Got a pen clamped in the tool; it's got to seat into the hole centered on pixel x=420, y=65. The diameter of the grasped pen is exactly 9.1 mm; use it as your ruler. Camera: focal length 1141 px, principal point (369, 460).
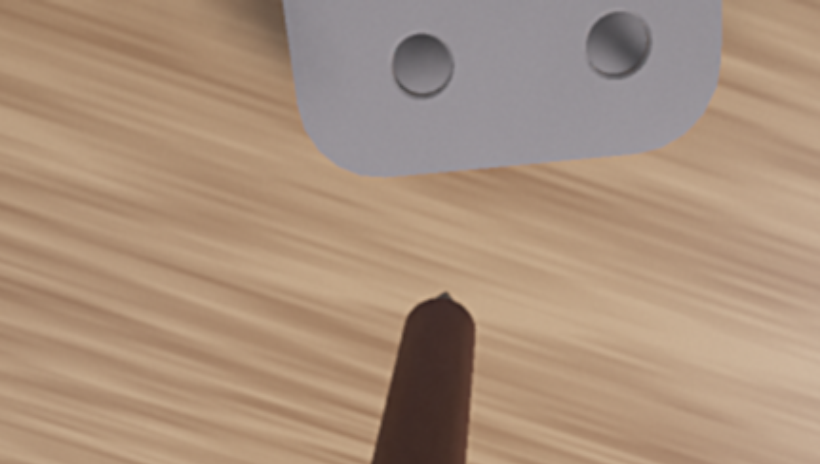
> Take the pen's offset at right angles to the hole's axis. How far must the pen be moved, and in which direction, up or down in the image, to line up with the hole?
24.0 mm up
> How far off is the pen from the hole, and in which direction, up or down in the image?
24.0 mm down
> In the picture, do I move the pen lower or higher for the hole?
Move it higher in the picture.
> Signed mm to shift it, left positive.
6.7 mm
